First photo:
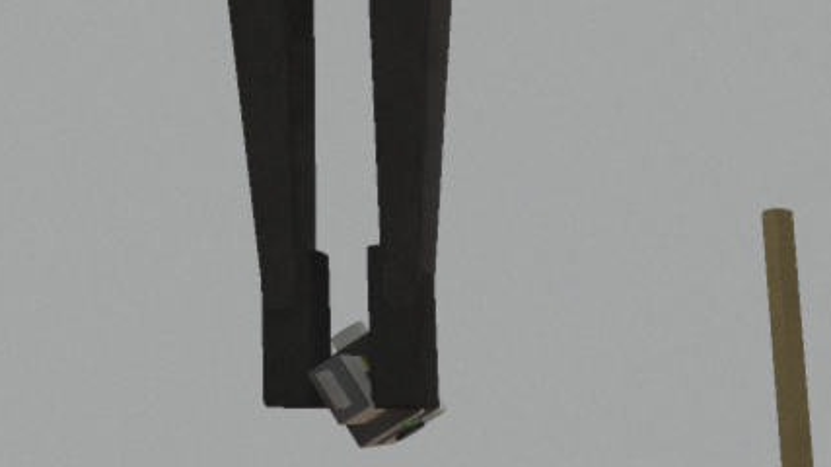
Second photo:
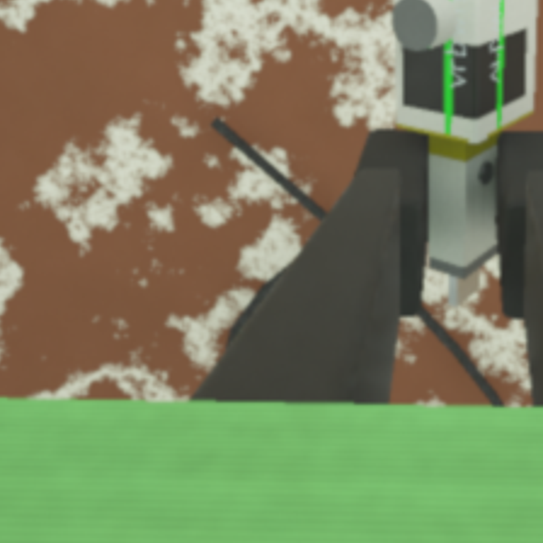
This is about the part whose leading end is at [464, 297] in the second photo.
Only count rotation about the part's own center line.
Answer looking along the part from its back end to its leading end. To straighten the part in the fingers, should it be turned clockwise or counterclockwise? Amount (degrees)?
counterclockwise, 32 degrees
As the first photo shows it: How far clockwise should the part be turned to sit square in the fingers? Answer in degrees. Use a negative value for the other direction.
32
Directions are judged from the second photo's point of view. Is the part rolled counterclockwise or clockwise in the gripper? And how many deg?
clockwise, 32 degrees
